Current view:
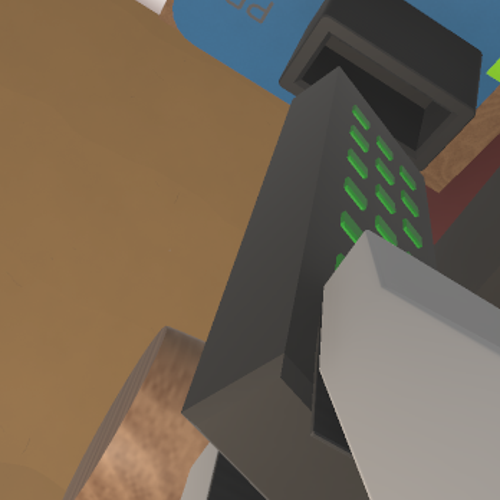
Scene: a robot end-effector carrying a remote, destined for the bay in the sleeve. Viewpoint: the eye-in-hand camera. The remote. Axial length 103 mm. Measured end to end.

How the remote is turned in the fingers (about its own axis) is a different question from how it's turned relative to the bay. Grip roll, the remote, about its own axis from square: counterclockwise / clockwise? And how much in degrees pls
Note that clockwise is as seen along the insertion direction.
clockwise, 20°

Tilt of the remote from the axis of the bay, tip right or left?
left

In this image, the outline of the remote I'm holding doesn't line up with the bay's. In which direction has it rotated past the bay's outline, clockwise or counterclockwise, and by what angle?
Clockwise, 20°.

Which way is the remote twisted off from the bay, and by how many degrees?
Clockwise, 20°

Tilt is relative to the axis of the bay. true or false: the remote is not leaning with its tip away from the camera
false
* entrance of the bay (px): (374, 98)
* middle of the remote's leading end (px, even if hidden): (359, 136)
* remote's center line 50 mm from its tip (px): (351, 243)
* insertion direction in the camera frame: [0.24, -0.60, 0.77]
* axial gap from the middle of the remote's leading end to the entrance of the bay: 1.9 cm
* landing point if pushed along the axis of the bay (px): (373, 94)
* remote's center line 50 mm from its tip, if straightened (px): (307, 296)
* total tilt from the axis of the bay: 17°
